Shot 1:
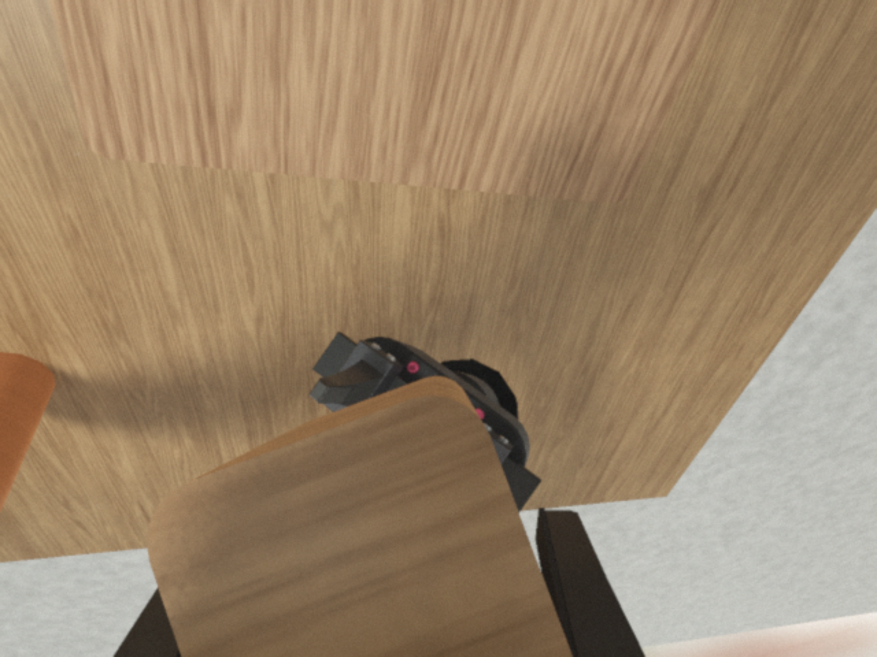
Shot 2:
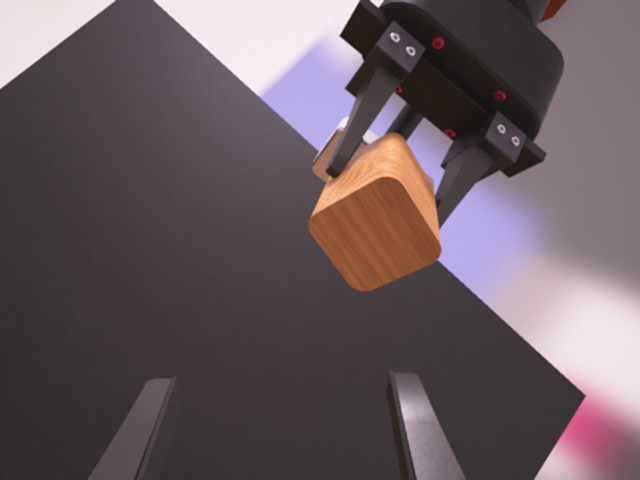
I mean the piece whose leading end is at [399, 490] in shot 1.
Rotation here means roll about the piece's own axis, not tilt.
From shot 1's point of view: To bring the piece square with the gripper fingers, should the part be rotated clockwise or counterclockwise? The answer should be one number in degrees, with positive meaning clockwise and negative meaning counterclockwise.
19
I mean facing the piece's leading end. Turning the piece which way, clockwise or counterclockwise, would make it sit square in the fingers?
Counterclockwise
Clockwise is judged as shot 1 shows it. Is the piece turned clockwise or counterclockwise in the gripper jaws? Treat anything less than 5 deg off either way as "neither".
Counterclockwise
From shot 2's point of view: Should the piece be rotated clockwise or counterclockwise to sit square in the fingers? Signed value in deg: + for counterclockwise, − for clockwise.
19
